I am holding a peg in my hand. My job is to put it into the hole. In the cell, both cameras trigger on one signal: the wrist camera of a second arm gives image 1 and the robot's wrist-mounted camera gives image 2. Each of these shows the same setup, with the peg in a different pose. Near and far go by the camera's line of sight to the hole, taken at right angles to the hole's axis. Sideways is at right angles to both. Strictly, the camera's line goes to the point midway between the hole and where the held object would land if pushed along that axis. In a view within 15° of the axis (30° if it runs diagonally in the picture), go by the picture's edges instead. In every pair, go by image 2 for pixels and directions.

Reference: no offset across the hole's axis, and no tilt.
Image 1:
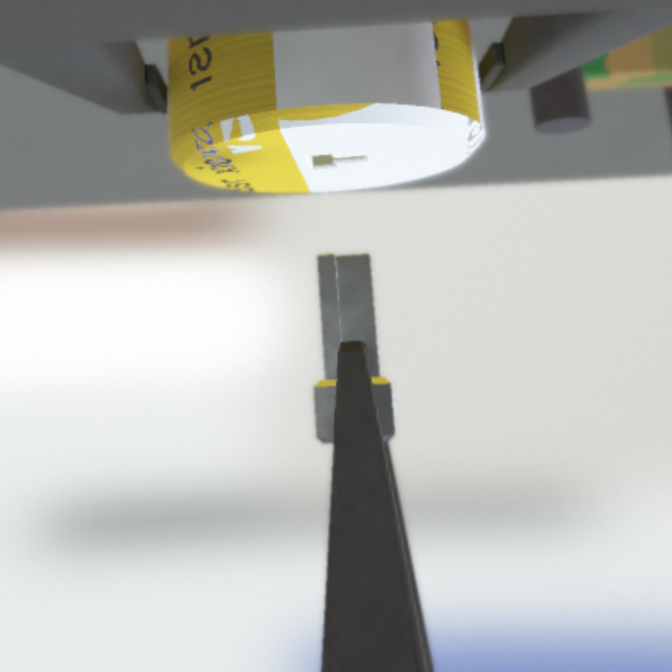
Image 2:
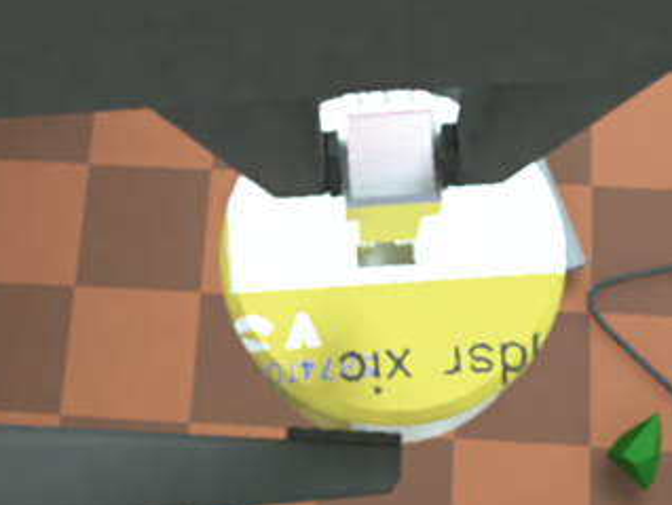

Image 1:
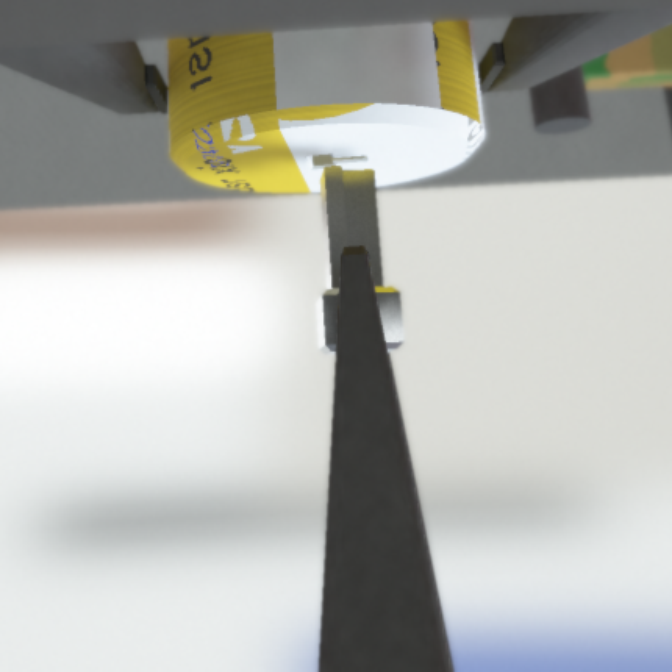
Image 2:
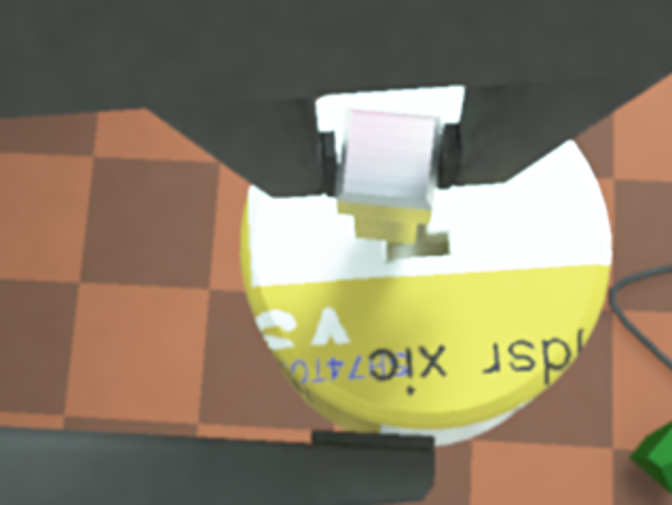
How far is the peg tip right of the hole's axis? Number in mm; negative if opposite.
-4
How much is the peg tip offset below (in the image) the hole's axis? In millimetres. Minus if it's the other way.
-2
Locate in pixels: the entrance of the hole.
(416, 226)

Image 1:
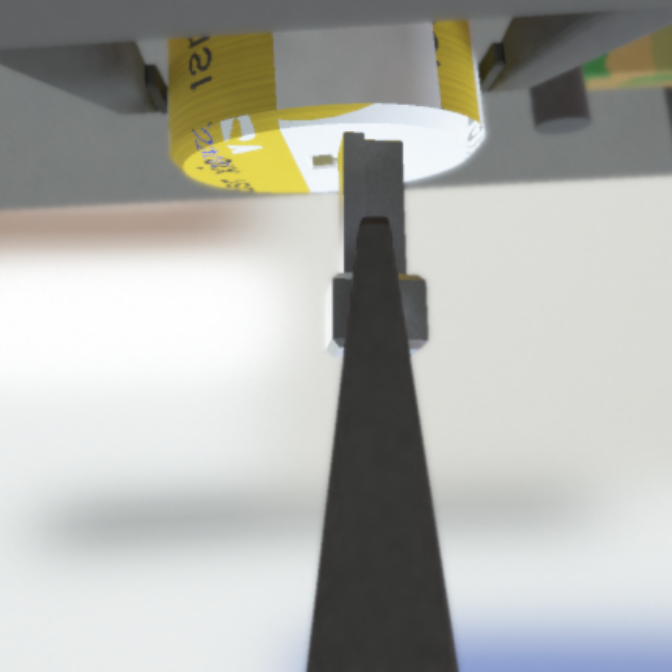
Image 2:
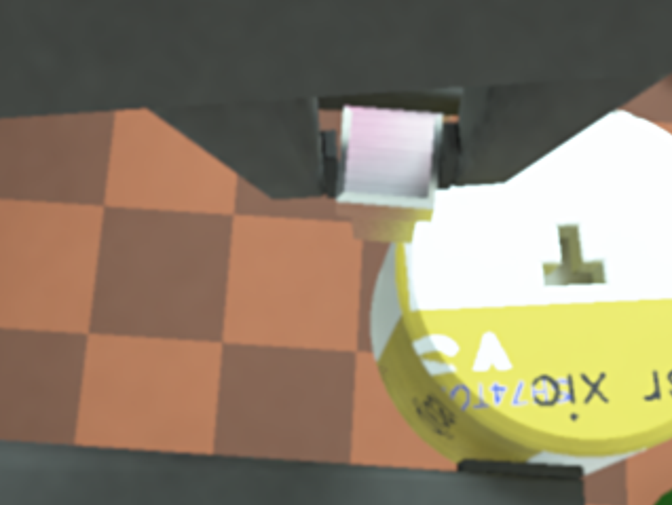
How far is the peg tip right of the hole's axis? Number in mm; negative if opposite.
-27
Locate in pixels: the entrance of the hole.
(572, 254)

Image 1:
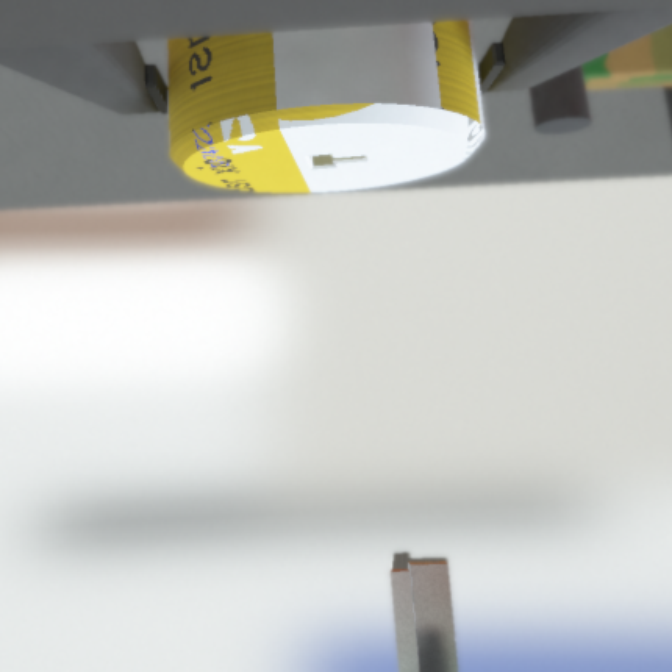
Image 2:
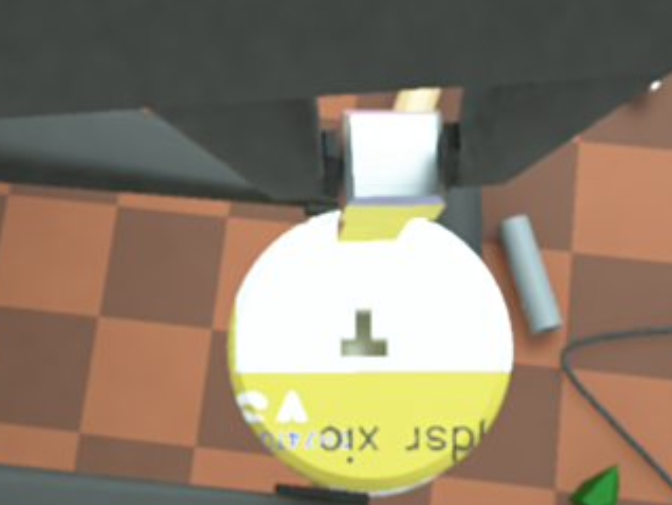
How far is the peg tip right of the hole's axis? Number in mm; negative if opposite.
0
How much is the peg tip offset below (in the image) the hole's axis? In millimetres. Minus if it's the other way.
-8
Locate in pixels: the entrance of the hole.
(363, 333)

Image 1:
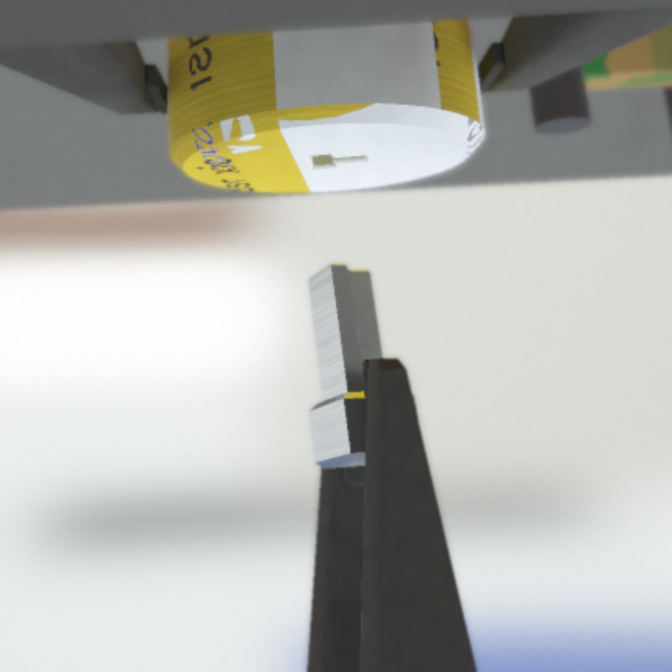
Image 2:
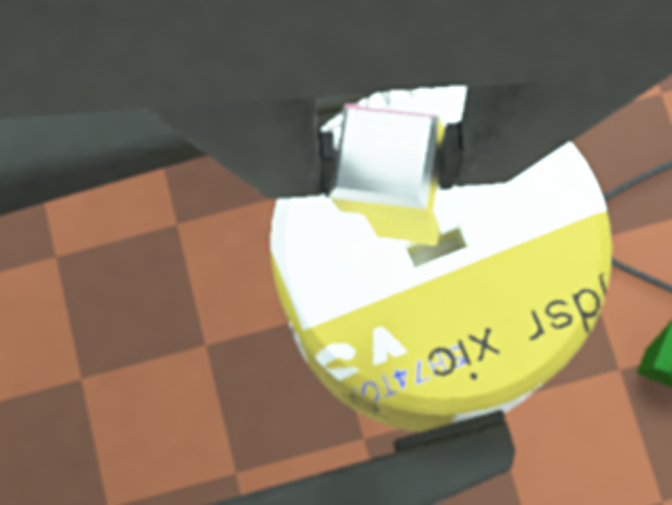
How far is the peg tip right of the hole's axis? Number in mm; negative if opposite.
-4
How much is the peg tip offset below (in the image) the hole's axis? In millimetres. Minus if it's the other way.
2
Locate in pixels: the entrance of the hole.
(429, 231)
